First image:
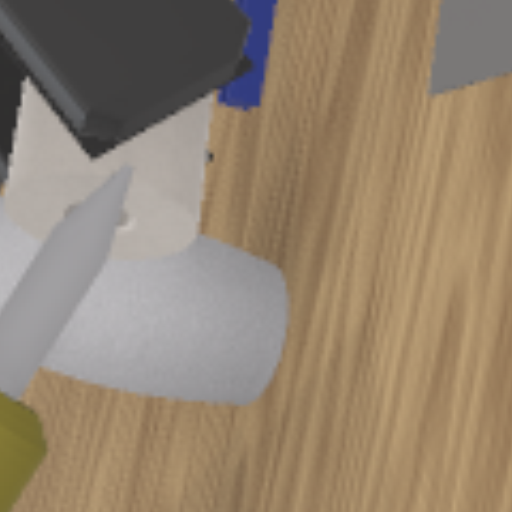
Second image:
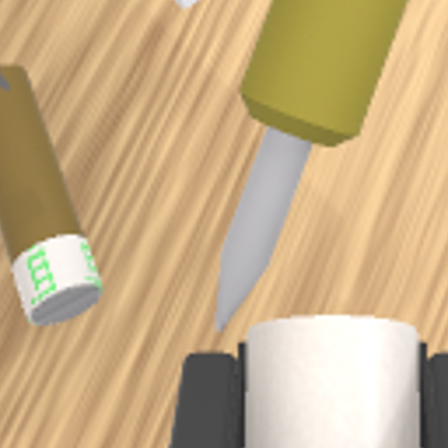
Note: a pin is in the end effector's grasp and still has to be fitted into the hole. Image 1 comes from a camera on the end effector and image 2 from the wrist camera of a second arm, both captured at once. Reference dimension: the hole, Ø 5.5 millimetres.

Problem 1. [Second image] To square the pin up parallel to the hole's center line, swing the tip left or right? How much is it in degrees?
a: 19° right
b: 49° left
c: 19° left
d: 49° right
a
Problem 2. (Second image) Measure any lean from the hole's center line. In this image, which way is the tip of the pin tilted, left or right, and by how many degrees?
Left, 19 degrees
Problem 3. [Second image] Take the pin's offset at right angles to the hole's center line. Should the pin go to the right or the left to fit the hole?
It should go to the right.
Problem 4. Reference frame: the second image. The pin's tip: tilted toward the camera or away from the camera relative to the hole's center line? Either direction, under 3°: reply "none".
away
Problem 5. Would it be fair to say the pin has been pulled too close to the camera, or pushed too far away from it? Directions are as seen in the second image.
pushed
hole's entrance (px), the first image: (99, 218)
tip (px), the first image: (129, 166)
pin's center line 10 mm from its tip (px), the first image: (65, 267)
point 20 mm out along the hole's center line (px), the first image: (68, 432)
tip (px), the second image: (218, 330)
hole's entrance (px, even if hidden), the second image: (332, 331)
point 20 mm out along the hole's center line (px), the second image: (332, 140)
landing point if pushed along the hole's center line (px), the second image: (217, 333)
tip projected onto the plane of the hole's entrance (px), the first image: (130, 162)
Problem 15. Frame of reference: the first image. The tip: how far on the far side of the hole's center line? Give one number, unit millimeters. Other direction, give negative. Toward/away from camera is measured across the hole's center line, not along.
-12
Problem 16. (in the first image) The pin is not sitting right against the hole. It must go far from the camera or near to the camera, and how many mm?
Far from the camera, by 12 mm.
